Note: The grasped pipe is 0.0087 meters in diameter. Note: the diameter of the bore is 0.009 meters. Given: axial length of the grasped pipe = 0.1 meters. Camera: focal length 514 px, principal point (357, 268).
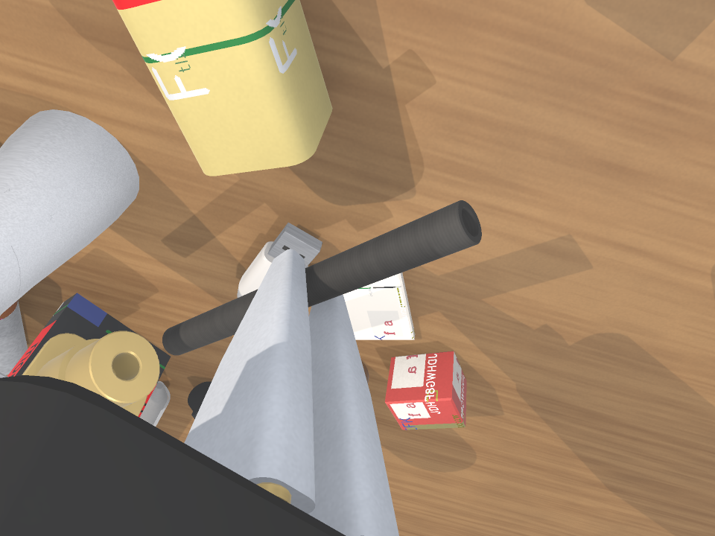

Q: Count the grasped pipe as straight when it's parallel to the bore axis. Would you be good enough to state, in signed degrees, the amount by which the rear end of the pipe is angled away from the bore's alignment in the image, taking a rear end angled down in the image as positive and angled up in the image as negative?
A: +2°
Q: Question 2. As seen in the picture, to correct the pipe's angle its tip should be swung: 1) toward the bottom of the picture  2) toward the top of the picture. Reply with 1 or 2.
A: 1
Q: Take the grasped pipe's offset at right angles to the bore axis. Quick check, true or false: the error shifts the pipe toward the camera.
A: False
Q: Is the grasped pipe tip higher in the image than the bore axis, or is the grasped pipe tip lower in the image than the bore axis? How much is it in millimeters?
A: 0 mm
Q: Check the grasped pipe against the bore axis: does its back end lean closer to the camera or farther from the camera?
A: Closer
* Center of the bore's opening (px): (127, 365)
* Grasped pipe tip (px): (175, 341)
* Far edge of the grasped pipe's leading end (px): (187, 335)
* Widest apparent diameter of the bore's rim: 28 px
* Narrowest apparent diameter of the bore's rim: 27 px
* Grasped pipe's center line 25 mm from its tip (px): (225, 320)
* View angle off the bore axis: 32°
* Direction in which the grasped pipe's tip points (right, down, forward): [-0.75, 0.30, 0.59]
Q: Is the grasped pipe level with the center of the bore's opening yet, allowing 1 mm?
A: No
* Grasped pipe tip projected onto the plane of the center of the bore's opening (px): (134, 361)
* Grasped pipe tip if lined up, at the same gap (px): (168, 345)
